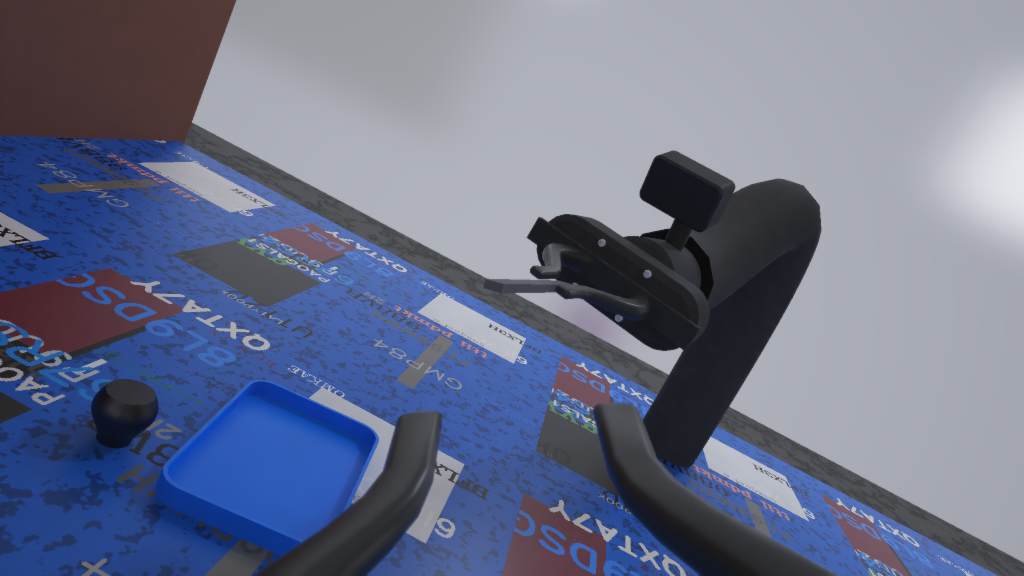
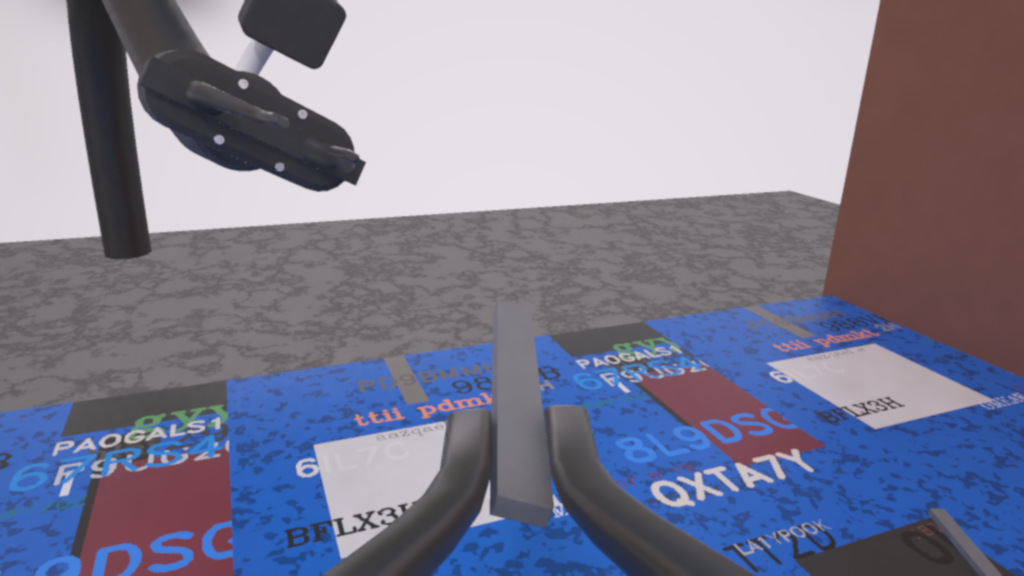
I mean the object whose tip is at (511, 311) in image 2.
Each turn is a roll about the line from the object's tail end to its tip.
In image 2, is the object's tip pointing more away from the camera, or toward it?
away
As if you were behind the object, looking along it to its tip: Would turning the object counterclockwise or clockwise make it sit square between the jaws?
counterclockwise
